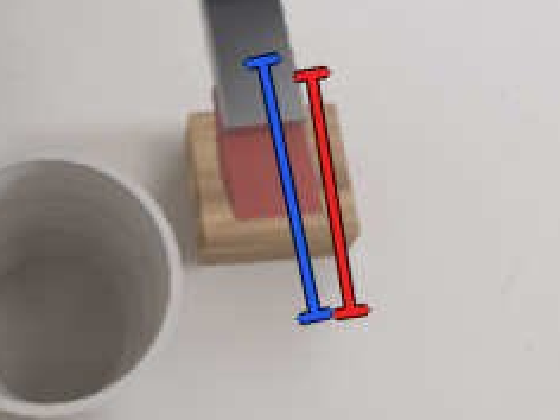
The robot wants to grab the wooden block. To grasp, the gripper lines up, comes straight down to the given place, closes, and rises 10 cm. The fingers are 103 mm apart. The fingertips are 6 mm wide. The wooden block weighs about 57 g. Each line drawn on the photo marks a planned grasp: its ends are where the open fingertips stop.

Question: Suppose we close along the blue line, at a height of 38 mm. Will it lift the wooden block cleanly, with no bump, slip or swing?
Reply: No.
